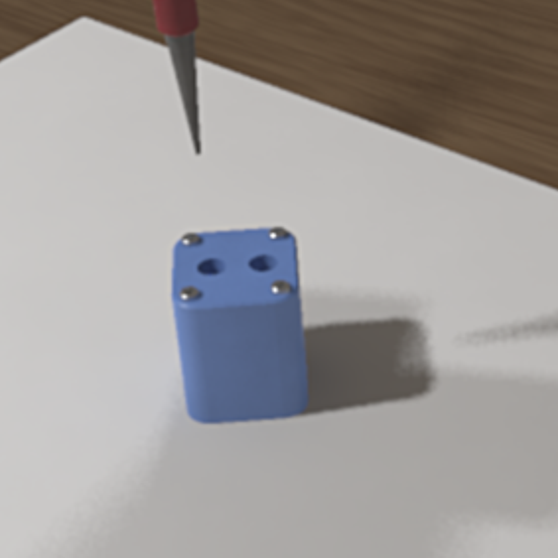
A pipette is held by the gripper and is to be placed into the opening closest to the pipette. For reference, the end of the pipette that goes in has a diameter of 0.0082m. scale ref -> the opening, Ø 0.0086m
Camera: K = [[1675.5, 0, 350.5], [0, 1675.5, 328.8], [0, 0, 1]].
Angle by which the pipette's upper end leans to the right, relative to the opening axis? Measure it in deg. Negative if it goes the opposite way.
-2

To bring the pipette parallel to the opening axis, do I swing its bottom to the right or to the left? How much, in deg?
left, 2 degrees
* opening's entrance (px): [211, 266]
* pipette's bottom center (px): [198, 153]
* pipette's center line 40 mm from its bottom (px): [178, 26]
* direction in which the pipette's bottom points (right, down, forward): [0.07, 0.77, 0.63]
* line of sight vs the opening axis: 55 degrees
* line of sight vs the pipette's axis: 58 degrees
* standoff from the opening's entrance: 38.5 mm
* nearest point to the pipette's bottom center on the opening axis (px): [198, 154]
